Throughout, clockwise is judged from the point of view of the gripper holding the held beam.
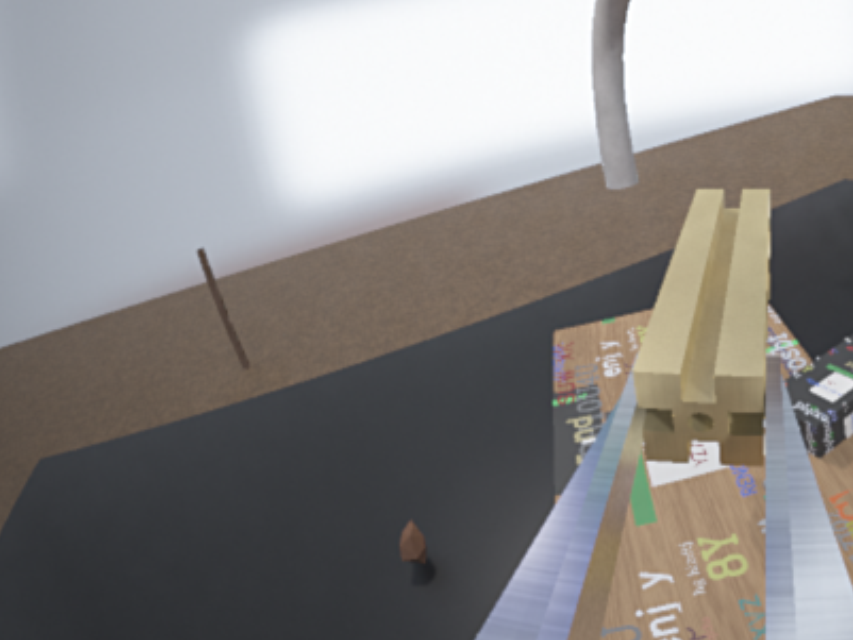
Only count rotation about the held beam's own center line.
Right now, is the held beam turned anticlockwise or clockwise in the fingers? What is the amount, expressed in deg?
0°
